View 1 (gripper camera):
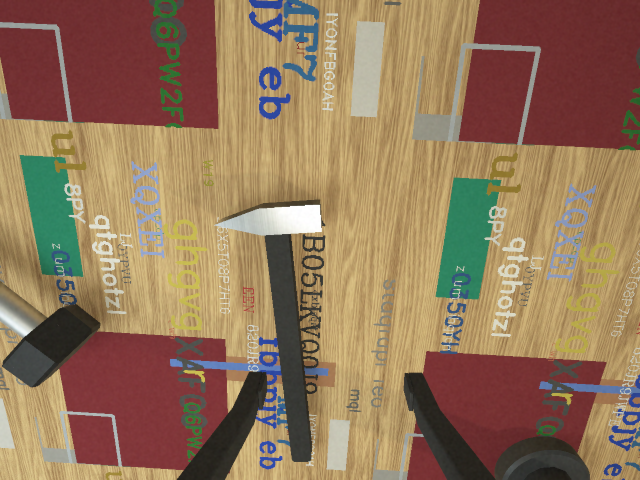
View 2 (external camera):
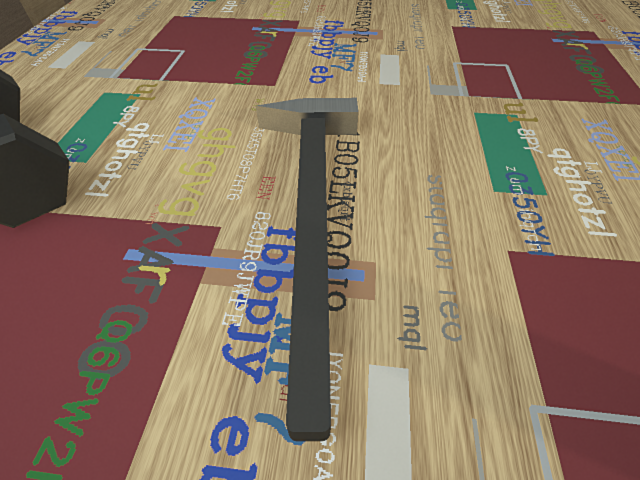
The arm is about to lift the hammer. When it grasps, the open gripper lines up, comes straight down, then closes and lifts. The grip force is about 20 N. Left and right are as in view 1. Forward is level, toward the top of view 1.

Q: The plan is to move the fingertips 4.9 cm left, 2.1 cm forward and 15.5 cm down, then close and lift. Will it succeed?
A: Yes.

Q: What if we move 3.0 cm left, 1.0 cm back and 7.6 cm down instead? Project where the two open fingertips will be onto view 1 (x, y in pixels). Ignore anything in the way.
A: [243, 320] and [339, 321]

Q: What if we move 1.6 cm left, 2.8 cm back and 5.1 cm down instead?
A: [257, 365] and [361, 365]

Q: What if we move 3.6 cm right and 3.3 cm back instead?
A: [338, 435] and [469, 437]

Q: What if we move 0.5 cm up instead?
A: [265, 387] and [405, 388]
